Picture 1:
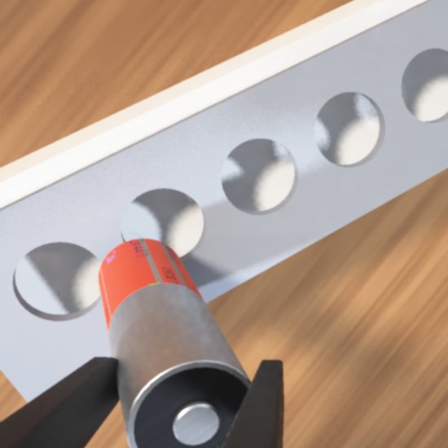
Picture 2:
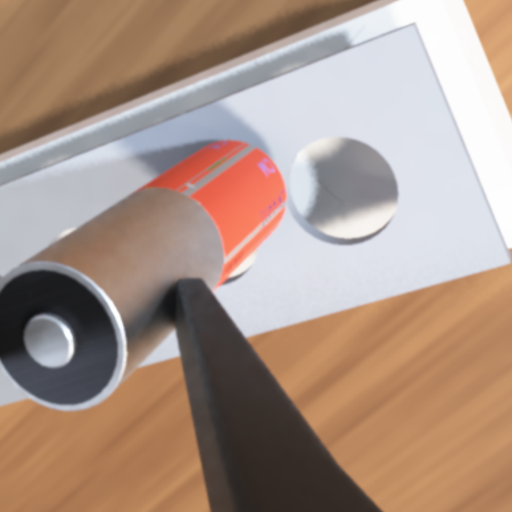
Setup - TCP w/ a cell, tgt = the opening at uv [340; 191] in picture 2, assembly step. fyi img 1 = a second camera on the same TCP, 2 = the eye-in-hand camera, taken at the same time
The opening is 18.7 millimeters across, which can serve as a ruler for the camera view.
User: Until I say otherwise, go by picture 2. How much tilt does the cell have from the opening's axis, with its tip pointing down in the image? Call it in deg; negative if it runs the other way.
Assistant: 0
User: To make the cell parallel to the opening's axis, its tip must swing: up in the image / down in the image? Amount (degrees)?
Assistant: 0 degrees
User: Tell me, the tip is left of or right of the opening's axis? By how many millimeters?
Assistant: Left, 16.9 mm
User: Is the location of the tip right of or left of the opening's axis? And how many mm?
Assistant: Left, 16.9 mm
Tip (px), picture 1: [141, 276]
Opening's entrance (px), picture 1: [60, 282]
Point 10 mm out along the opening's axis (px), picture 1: [57, 297]
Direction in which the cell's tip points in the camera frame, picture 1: [-0.44, -0.26, 0.86]
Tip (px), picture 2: [234, 192]
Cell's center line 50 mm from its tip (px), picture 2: [107, 293]
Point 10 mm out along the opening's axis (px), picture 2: [329, 208]
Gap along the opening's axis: 4.3 mm
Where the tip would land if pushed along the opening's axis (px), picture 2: [240, 185]
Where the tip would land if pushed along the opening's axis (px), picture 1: [140, 270]
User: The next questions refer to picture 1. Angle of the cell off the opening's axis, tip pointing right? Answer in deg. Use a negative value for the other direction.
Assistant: -4
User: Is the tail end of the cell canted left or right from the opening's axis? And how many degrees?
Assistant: Right, 4 degrees
